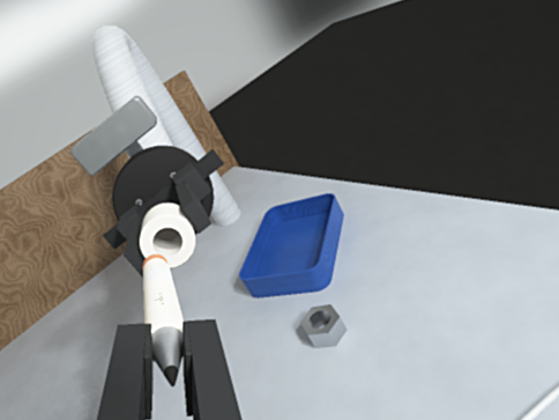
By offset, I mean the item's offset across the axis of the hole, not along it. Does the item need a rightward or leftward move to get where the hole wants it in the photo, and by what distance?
Rightward, 5.8 mm

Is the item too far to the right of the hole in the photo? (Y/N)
N

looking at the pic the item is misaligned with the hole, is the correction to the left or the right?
to the right

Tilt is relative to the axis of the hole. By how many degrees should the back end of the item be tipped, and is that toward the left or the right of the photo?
3°, toward the left.

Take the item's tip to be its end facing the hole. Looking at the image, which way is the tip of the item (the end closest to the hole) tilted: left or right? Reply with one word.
left

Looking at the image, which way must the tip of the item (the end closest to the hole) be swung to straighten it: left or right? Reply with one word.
right

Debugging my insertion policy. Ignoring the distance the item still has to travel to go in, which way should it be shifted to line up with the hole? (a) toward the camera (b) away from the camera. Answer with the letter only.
a

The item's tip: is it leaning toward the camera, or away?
away

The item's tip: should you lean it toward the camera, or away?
toward
